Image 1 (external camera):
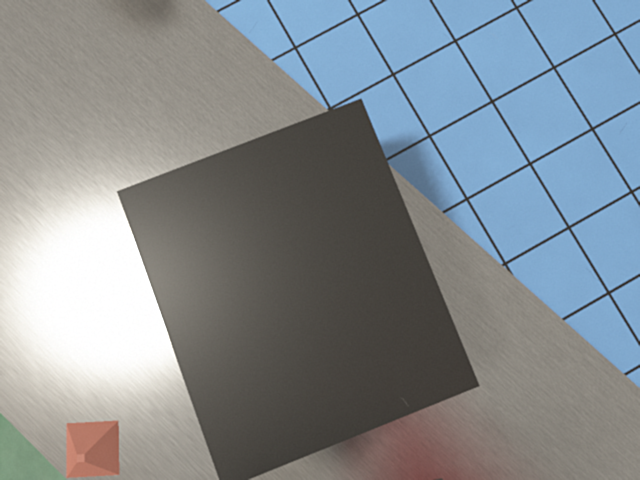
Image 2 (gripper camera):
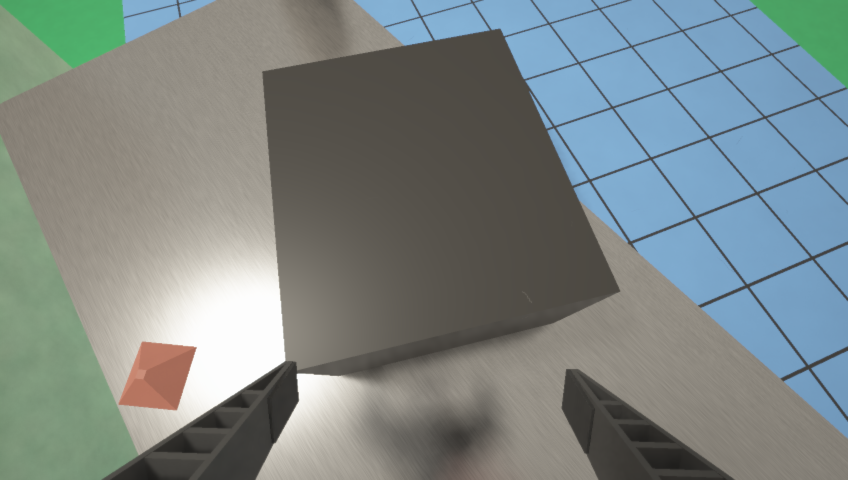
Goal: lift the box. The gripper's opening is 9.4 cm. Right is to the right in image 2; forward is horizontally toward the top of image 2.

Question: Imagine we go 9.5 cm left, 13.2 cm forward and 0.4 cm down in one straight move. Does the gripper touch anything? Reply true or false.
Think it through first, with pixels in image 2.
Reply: Path of the gripper's tip: [429, 385] to [241, 105]
Height above the table: 10.7 cm to 10.3 cm
Nothing is in the way.
Answer: false
